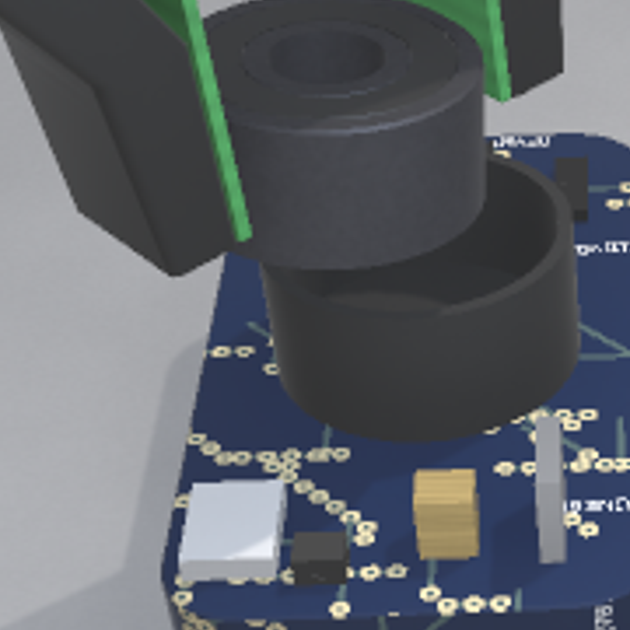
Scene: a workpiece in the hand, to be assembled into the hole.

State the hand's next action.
Swing the workpiece's rear end 4° to the left and 2° nearer to the camera, pivoting on its lower end. Shift the workpiece 6.8 mm to the right and 6.4 mm further from the camera. Then guide it straight in.
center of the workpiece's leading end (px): (334, 190)
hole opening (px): (415, 228)
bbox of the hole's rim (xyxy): [271, 152, 557, 310]
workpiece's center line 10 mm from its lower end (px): (328, 86)
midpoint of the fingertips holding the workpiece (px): (327, 137)
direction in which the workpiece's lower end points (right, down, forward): [-0.05, 0.78, 0.63]
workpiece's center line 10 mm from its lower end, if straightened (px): (319, 89)
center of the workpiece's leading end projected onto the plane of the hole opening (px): (346, 274)
